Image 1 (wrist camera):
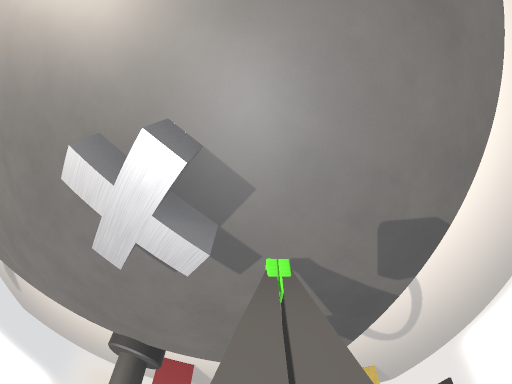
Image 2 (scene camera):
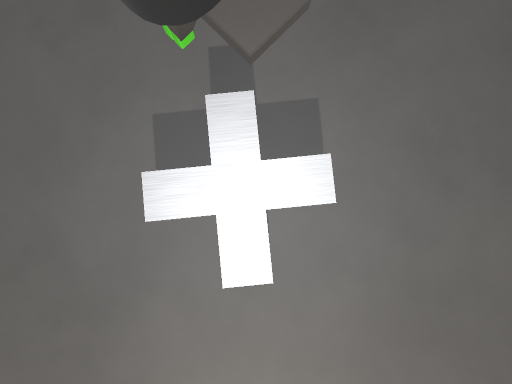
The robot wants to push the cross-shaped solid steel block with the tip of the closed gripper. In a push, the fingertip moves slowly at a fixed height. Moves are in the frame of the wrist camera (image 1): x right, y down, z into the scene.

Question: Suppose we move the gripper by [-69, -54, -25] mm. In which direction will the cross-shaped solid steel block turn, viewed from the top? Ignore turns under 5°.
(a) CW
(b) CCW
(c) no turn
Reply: b

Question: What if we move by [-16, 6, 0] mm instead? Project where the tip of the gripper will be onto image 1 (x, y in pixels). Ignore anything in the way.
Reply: [248, 274]
